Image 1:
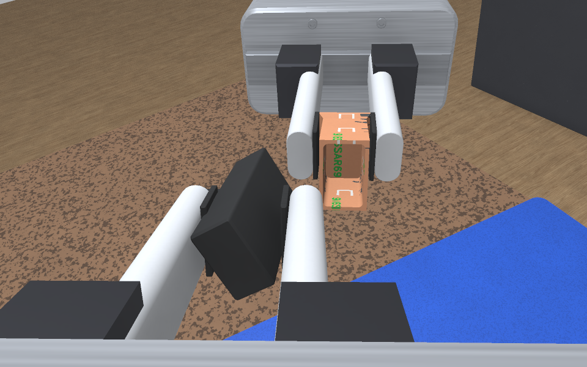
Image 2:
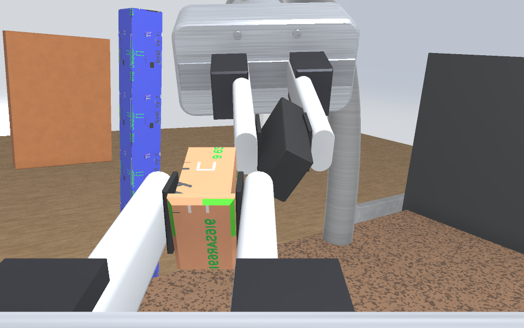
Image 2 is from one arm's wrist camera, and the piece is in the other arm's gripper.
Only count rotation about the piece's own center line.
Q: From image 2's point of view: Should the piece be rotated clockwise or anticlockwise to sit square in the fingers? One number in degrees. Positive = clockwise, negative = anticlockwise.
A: -30
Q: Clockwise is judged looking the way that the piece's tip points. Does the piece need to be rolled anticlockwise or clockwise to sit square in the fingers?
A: clockwise
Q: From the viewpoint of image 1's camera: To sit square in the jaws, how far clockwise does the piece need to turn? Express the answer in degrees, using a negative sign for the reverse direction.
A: +30
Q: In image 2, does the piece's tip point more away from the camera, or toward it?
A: toward
